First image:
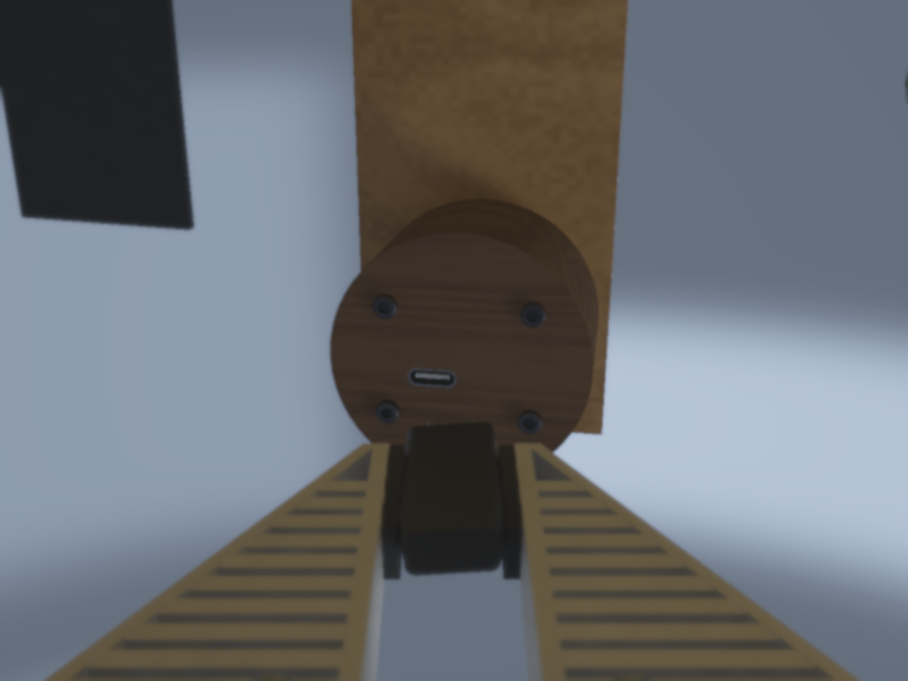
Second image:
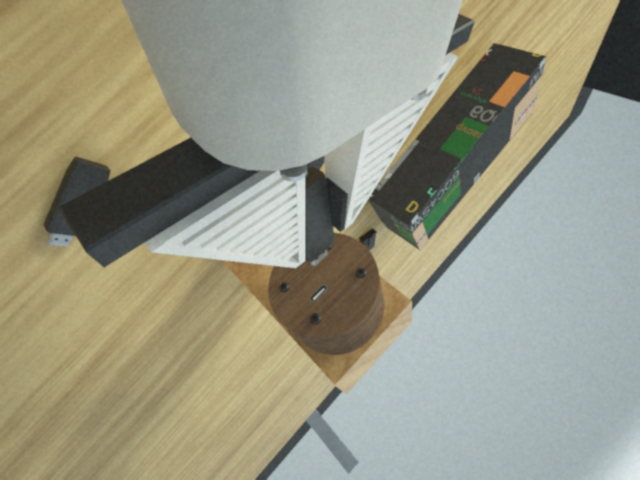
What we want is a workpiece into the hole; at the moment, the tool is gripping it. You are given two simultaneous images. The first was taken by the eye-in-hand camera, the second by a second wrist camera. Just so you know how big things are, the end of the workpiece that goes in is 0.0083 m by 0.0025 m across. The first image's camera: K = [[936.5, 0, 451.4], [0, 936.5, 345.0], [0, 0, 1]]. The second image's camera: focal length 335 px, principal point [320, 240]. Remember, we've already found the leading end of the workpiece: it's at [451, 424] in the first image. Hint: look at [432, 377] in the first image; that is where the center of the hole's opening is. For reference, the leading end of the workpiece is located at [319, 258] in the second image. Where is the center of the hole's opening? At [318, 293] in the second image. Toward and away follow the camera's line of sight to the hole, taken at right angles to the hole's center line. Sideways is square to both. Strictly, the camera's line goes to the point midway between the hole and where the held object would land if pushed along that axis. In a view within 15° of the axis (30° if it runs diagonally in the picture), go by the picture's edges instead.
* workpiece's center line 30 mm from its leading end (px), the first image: [451, 513]
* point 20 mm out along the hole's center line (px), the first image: [409, 421]
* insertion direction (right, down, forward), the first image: [0.18, -0.34, 0.92]
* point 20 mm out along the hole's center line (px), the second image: [306, 274]
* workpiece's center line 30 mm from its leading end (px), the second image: [308, 204]
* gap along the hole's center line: 21.1 mm
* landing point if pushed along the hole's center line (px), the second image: [330, 280]
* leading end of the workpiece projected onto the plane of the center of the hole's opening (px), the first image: [471, 378]

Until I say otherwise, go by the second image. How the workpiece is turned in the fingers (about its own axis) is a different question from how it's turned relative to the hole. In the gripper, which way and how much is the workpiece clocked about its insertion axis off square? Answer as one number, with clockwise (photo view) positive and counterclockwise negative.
-4°

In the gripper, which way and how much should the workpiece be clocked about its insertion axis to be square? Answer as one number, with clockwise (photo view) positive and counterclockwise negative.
4°

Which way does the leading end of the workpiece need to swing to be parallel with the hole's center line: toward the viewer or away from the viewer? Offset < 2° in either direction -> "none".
away

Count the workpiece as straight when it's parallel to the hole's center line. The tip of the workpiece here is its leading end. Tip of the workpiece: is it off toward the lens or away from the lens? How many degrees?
Toward the lens, 4°

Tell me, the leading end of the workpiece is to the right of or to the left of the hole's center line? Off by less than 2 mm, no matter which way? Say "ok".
right

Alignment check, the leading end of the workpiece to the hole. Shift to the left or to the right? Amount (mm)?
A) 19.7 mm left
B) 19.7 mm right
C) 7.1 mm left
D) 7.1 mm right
C

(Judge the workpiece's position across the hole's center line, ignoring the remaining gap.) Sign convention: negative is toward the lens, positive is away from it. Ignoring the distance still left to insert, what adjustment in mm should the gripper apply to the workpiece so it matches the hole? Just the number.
-2.6

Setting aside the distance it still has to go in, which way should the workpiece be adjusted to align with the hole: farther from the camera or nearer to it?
Nearer

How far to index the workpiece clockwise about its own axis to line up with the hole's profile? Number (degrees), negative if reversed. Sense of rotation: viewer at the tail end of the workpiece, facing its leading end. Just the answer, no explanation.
+4

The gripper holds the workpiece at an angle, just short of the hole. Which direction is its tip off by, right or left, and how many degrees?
Left, 9 degrees

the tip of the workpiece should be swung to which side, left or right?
right
